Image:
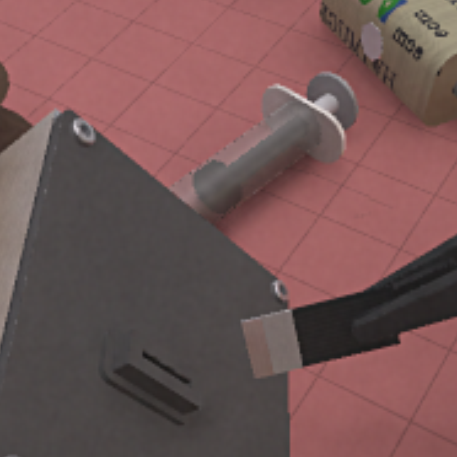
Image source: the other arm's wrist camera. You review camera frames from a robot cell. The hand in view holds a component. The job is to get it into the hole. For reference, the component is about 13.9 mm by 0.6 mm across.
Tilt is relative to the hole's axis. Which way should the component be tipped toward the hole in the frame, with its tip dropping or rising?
dropping

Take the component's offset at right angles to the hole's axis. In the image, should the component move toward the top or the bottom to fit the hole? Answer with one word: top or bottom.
top

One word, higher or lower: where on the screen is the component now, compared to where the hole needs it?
lower

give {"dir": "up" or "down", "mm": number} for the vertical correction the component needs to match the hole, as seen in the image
{"dir": "up", "mm": 3.4}

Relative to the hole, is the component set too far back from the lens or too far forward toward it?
Too far back from the lens, 4.0 mm.

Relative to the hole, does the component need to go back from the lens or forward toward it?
Forward toward the lens, 4.0 mm.

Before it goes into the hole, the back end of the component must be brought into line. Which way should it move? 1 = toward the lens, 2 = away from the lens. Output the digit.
1

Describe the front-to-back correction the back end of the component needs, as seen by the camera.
Leaning toward the camera

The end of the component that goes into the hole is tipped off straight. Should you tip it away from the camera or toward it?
away
